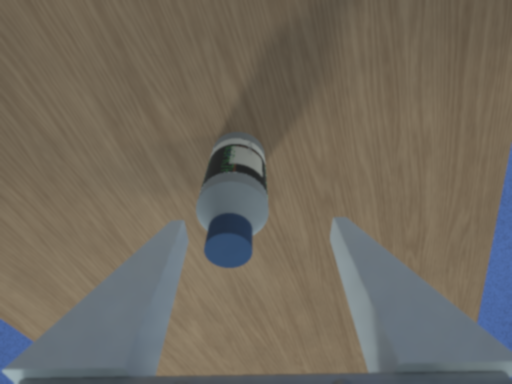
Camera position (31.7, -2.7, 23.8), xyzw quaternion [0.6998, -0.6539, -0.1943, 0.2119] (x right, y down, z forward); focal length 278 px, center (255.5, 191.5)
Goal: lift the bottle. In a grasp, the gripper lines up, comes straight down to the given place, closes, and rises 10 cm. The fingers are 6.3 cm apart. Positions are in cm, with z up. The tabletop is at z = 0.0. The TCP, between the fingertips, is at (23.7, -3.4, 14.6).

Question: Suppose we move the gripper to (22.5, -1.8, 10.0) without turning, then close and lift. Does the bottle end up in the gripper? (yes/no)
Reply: no
